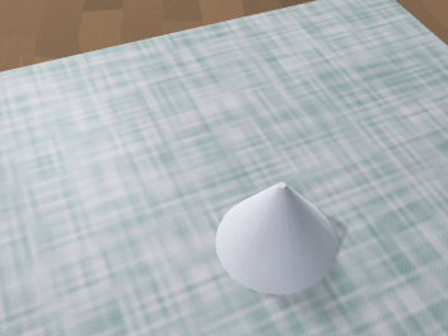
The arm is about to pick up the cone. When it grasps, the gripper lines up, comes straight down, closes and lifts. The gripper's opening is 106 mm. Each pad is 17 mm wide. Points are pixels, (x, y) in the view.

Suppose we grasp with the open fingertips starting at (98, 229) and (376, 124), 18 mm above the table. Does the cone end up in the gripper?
No
